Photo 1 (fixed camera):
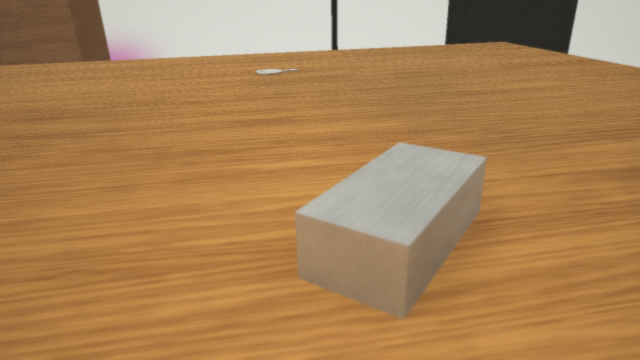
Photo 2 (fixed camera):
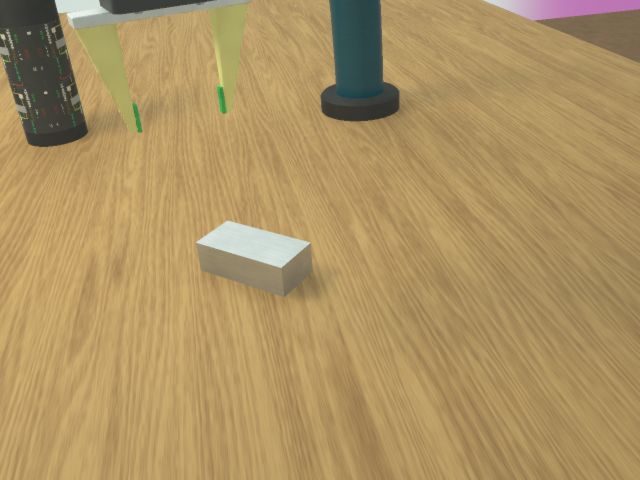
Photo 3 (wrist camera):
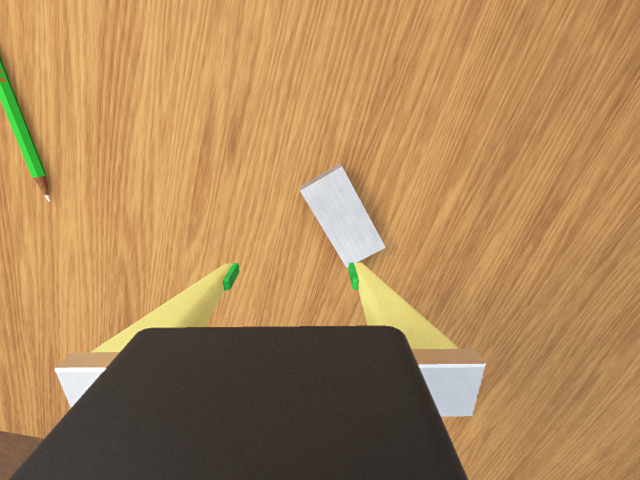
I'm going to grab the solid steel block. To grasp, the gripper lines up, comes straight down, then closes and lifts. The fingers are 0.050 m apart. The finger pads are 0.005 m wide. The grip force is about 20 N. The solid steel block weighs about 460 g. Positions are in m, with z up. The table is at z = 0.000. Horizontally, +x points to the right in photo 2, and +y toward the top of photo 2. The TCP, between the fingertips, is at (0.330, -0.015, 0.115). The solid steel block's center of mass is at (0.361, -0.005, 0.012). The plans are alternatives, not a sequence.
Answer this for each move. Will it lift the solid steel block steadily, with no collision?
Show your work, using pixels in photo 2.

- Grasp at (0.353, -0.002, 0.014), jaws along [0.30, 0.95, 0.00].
Open fingertips: (229, 271) and (257, 235)
Their height above the table: 0.014 m
Way in: clear.
The fingers overlap it by 0.009 m from their tips.
Width at the pads: 0.036 m
Once gripped, the pads press on it about 15° from head-on.
Weight: about 460 g
Center of mass: (254, 256), 0.008 m horizontally from the middle of where it's gripped
The pads can hold that.
Answer: Yes

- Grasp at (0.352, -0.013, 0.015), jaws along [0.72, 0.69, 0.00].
Open fingertips: (211, 274) and (269, 245)
Their height above the table: 0.015 m
Way in: a finger hits the solid steel block at (266, 234).
Answer: No

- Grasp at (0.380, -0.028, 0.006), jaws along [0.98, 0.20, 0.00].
Open fingertips: (244, 286) and (318, 274)
Their height above the table: 0.006 m
Way in: clear.
The fingers overlap it by 0.017 m from their tips.
They meet a corner or a slope.
That's too steep for friction to hold.
Answer: No

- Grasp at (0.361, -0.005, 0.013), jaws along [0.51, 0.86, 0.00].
Open fingertips: (232, 273) and (274, 238)
Their height above the table: 0.013 m
Way in: clear.
The fingers overlap it by 0.010 m from their tips.
Width at the pads: 0.034 m
Once gripped, the pads press on it head-on.
Weight: about 460 g
Center of mass: (254, 256), 0.001 m horizontally from the middle of where it's gripped
The pads can hold that.
Answer: Yes

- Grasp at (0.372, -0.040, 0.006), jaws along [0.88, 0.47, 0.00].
Open fingertips: (232, 303) and (302, 279)
Their height above the table: 0.006 m
Way in: clear.
The fingers overlap it by 0.017 m from their tips.
They only catch its edge, so the first finger pushes it aside.
Answer: No

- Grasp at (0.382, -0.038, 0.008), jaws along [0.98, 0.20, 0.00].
Open fingertips: (245, 293) and (320, 280)
Their height above the table: 0.008 m
Way in: clear.
The fingers overlap it by 0.015 m from their tips.
They only catch its edge, so the first finger pushes it aside.
Answer: No

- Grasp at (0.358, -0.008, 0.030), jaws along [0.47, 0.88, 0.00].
Open fingertips: (226, 253) and (267, 219)
Their height above the table: 0.030 m
Way in: clear.
Between the pads: nothing. They close 0.007 m short of it.
Answer: No

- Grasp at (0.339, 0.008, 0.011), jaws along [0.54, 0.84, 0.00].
Open fingertips: (202, 266) and (247, 233)
Their height above the table: 0.011 m
Way in: clear.
The fingers overlap it by 0.012 m from their tips.
Width at the pads: 0.034 m
Once gripped, the pads press on it head-on.
Weight: about 460 g
Center of mass: (254, 256), 0.025 m horizontally from the middle of where it's gripped
The pads can hold that.
Answer: Yes
